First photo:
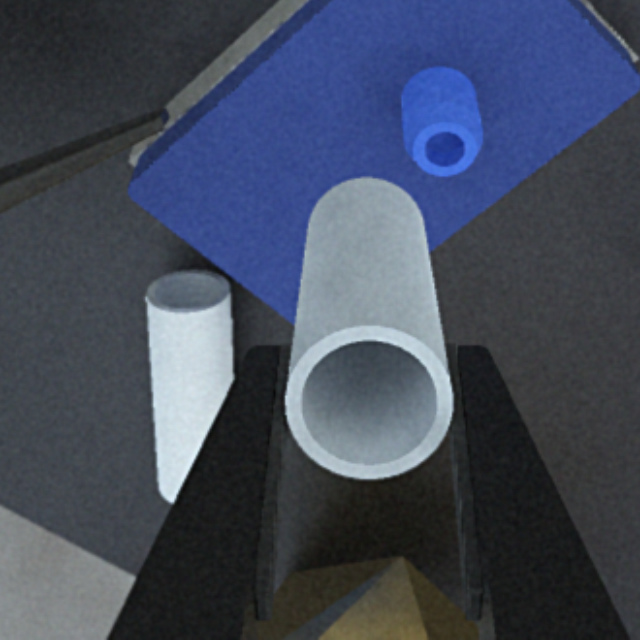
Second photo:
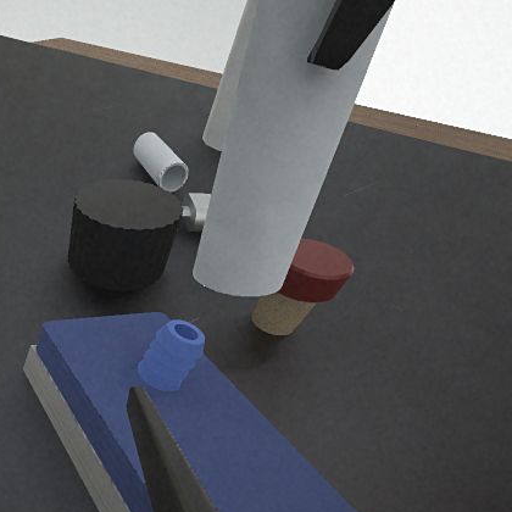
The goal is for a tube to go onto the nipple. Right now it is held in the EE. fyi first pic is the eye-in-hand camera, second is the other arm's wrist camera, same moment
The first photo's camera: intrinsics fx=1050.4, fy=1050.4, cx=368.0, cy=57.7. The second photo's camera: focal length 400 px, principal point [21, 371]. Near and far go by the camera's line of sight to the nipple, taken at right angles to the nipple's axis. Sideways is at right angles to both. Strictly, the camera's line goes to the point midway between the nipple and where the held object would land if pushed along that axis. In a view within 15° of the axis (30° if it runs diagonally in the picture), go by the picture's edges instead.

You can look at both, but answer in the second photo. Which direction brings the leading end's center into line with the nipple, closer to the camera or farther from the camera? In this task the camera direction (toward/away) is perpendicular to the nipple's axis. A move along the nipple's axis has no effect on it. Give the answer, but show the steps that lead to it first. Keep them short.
The second photo: leading end at [235, 278], nipple at [186, 331]
The first photo: leading end at [366, 232], nipple at [444, 149]
Let g be the gap along the axis, d the offset away from the second photo's camera, and s the offset to the right in the second photo
s ≈ 3.2 mm
In the second photo it looks 15.7 mm out along the axis: 0.88 g + 0.48 d - 0.01 s = 15.7
In the first photo it looks -14.3 mm across the axis (right is positive): 0.94 d - 0.35 s = -14.3
Solving: g = 25.5 mm, d = -14.0 mm
Final answer: farther
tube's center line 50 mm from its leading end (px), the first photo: [369, 389]
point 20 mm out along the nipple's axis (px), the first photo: [452, 212]
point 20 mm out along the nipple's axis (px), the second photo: [222, 274]
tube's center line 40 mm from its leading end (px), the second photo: [303, 61]
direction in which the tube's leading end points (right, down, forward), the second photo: [0.04, 0.79, 0.61]
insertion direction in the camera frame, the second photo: [-0.21, 0.70, 0.68]
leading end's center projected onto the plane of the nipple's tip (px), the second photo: [182, 358]
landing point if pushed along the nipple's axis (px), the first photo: [366, 149]
